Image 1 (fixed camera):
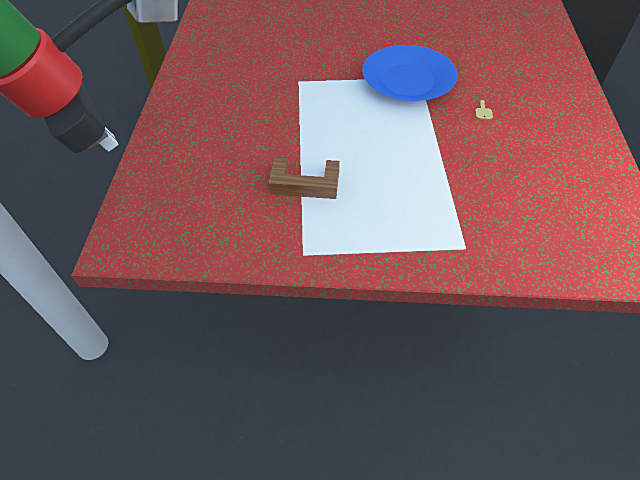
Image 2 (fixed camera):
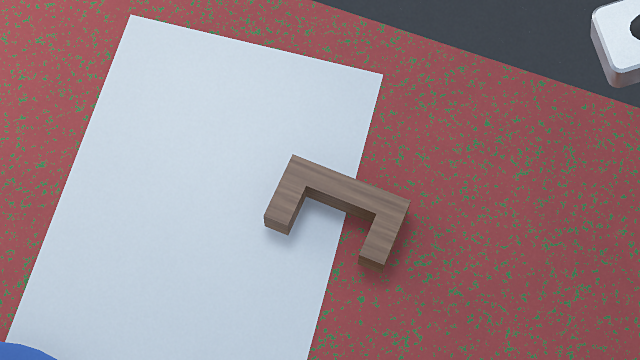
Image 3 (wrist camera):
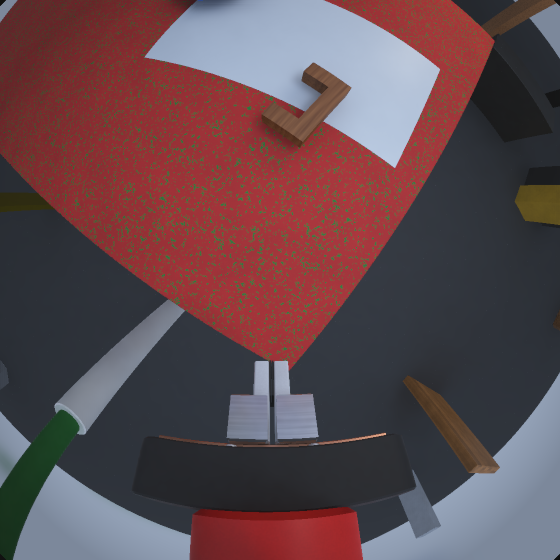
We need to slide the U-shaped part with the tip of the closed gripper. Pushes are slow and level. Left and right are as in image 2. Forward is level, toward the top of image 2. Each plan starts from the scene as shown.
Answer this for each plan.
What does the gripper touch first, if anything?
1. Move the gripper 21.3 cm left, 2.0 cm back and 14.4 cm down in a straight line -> The U-shaped part
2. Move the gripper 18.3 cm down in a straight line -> The table
